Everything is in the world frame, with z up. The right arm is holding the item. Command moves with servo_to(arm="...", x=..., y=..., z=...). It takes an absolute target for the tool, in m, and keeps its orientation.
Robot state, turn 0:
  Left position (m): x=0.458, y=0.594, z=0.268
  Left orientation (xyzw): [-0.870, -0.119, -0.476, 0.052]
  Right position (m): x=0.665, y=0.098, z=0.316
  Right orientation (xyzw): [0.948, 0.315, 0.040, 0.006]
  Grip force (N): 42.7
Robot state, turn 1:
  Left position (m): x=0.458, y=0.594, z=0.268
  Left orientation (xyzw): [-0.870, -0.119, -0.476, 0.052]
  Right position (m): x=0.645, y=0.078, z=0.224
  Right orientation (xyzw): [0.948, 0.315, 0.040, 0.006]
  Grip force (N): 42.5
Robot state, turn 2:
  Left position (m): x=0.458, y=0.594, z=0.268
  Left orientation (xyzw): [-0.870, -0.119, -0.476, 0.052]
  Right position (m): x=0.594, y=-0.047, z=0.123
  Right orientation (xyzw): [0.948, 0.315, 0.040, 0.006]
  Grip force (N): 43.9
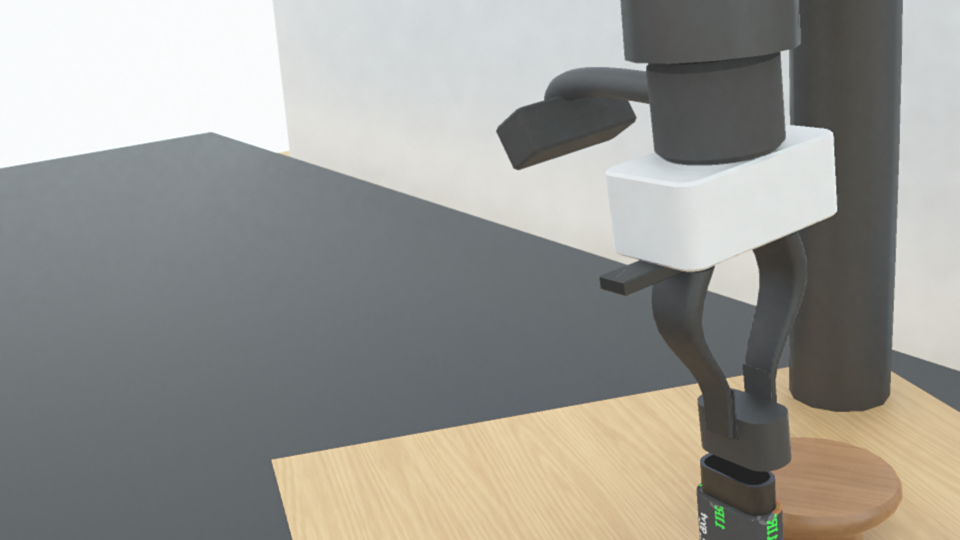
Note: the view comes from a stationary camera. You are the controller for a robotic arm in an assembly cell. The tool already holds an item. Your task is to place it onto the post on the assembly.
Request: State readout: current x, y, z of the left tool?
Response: x=0.458, y=0.594, z=0.268

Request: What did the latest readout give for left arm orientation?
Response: [-0.870, -0.119, -0.476, 0.052]

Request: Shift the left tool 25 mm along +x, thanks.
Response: servo_to(arm="left", x=0.483, y=0.594, z=0.268)
